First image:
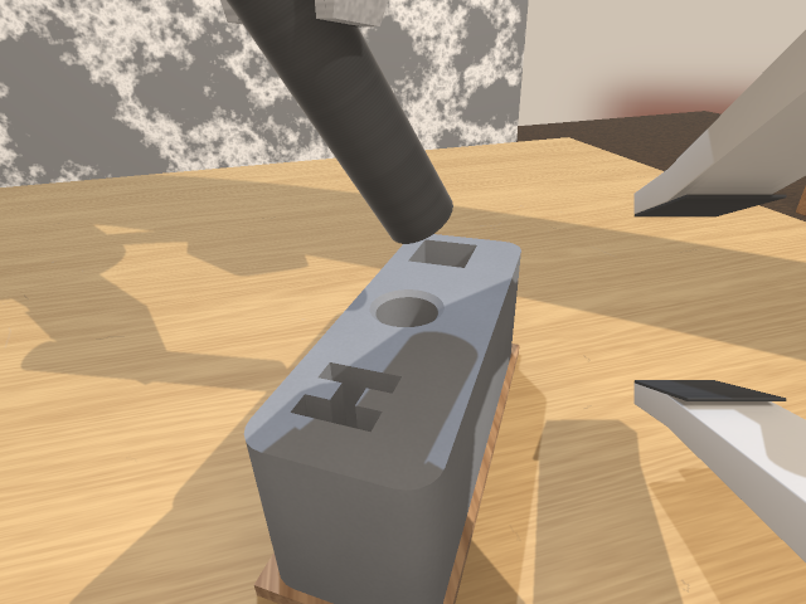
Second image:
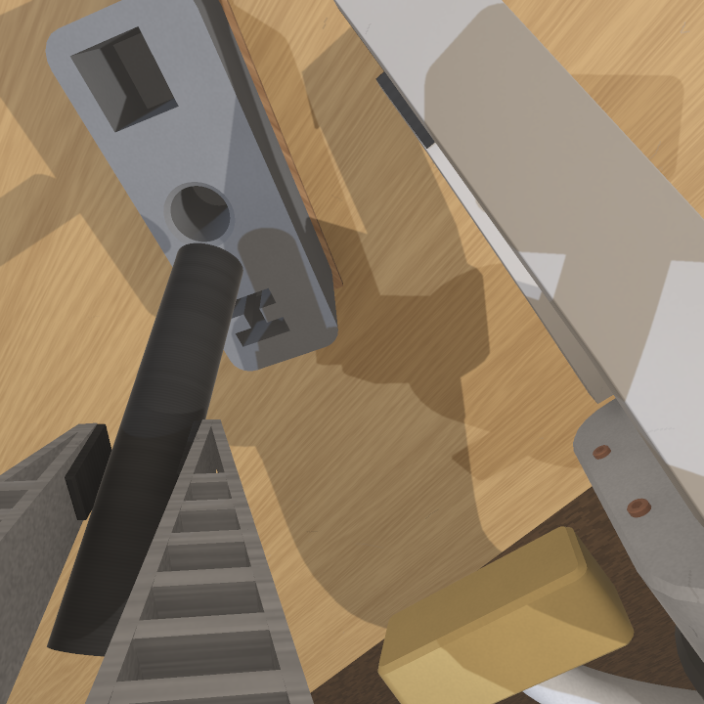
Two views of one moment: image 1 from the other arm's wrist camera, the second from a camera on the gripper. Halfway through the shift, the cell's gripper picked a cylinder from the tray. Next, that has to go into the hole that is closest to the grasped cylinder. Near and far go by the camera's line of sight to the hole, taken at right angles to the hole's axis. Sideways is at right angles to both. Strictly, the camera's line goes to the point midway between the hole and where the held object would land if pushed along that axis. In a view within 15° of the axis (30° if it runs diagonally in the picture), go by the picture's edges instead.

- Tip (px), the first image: [420, 217]
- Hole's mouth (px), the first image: [406, 307]
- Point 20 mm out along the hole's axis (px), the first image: [404, 236]
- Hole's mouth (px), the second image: [199, 216]
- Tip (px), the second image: [210, 263]
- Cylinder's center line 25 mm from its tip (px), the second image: [183, 354]
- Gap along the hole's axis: 2.69 cm
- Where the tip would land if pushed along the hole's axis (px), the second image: [224, 223]
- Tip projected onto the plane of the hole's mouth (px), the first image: [421, 318]

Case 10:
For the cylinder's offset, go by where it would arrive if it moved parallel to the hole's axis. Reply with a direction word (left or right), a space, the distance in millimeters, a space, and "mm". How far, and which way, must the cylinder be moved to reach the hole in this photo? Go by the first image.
left 3.8 mm

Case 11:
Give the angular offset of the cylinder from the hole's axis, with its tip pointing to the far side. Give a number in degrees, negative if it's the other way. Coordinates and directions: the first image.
17.0

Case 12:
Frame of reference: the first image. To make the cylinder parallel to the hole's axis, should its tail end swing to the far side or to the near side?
Far side

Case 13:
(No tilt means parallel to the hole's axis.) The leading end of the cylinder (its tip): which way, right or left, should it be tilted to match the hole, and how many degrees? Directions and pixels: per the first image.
Left, 26.0°

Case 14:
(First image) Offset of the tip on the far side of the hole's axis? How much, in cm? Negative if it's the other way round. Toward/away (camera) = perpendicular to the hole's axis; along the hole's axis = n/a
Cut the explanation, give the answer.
-0.59

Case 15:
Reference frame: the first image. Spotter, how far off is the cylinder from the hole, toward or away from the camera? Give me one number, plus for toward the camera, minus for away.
+5.9 mm
